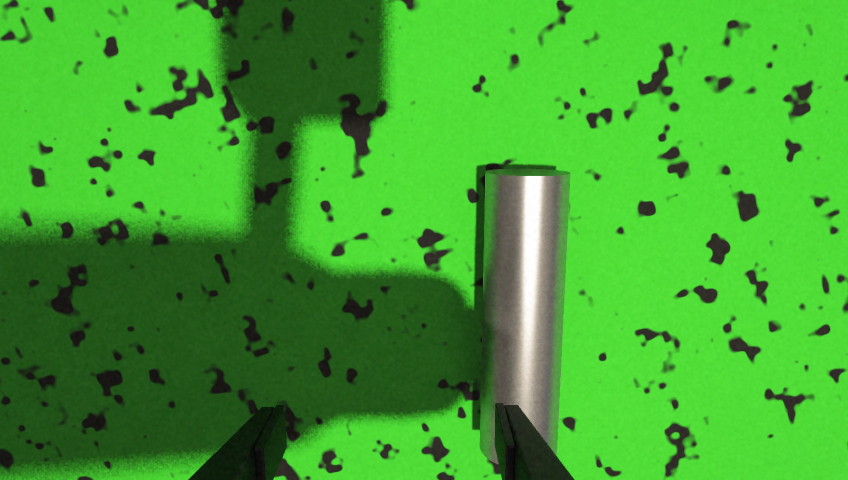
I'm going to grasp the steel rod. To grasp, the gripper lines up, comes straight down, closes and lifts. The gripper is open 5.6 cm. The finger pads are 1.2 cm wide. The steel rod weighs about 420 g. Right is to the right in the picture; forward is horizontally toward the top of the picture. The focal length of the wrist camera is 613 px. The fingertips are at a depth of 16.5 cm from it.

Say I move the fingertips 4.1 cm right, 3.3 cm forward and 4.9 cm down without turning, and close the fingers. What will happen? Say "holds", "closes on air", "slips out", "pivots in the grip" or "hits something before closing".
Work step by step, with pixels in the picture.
Open fingertips: (437, 262) and (604, 260)
Their height above the table: 0.9 cm
Way in: clear.
The fingers overlap it by 1.8 cm from their tips.
Width at the pads: 2.6 cm
Once gripped, the pads press on it head-on.
Weight: about 420 g
Center of mass: (522, 316), 1.8 cm horizontally from the middle of where it's gripped
The pads can hold that.
Answer: holds

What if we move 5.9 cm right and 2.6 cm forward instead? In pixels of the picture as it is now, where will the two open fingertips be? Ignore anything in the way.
(507, 334) and (723, 332)

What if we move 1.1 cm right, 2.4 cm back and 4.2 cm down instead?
(349, 428) and (512, 427)

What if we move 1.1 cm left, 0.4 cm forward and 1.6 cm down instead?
(259, 386) and (451, 384)

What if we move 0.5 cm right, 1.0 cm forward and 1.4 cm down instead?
(312, 368) and (506, 366)

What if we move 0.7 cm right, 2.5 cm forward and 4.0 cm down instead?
(333, 295) and (505, 293)

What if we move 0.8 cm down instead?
(292, 412) and (491, 410)

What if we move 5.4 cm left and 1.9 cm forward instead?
(77, 358) and (290, 356)
